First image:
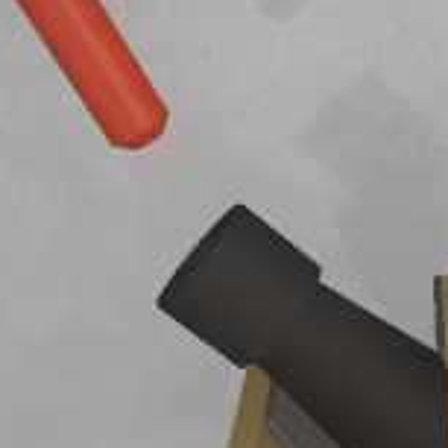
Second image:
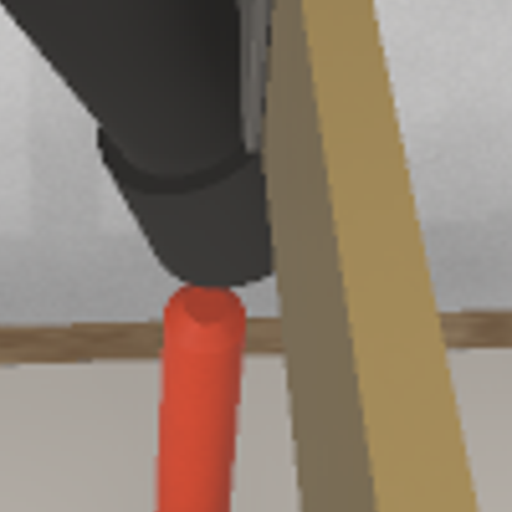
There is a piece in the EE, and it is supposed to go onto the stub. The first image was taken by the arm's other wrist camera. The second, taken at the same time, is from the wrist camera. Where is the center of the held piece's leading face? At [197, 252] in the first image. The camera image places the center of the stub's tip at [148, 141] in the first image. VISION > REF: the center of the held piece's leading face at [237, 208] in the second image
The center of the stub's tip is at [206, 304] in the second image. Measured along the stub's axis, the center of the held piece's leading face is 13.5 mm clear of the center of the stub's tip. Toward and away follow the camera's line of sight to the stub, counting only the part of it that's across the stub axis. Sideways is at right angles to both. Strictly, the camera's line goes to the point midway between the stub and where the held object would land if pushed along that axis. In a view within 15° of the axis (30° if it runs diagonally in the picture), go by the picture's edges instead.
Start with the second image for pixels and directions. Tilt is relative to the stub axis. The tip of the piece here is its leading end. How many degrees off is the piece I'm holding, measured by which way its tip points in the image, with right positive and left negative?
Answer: 21°
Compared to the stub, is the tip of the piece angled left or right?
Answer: Right.
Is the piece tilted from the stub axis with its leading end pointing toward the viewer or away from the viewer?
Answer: away
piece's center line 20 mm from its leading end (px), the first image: [332, 357]
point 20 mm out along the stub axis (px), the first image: [243, 288]
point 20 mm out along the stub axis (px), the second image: [217, 143]
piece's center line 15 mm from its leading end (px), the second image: [175, 86]
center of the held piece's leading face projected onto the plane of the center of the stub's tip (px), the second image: [228, 313]
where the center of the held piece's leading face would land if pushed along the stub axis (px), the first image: [131, 151]
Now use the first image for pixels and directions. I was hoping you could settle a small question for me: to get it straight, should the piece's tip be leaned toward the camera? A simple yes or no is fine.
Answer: Yes
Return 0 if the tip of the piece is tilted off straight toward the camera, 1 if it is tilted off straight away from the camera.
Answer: 1
